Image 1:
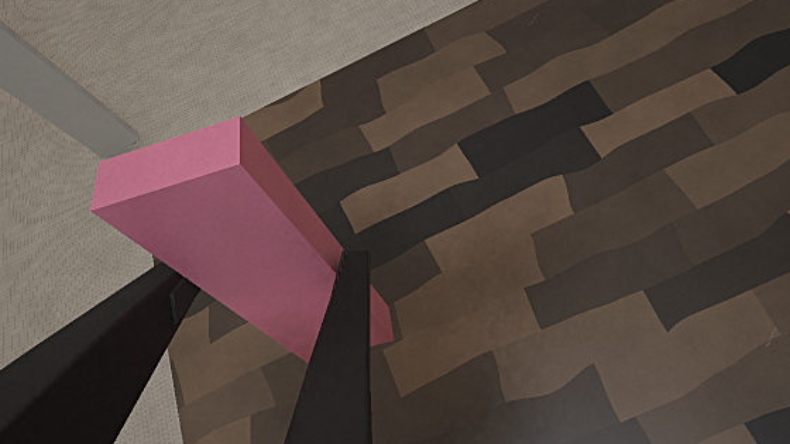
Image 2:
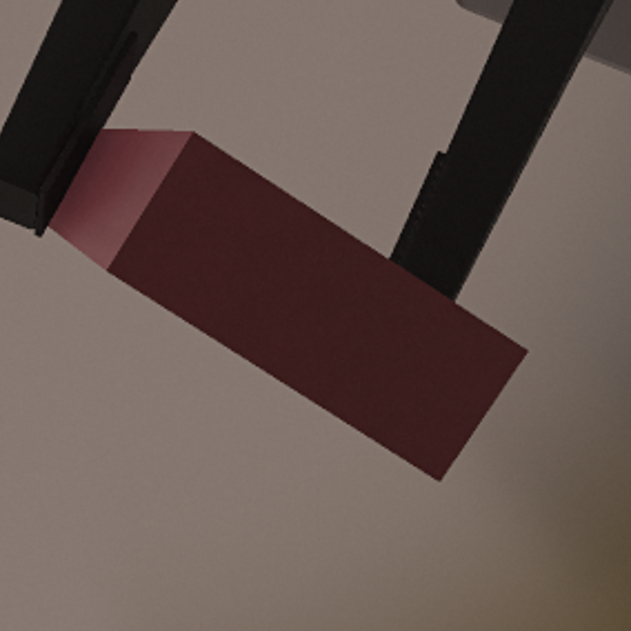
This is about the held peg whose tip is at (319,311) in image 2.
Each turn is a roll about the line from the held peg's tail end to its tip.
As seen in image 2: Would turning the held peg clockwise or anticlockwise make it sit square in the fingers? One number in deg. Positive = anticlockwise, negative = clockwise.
+10.4

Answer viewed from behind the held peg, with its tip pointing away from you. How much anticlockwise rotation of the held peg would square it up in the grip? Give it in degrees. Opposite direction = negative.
-10.4

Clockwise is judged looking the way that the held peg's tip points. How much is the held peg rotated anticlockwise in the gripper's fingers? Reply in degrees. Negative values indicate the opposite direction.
+10.4

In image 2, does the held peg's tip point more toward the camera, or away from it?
toward
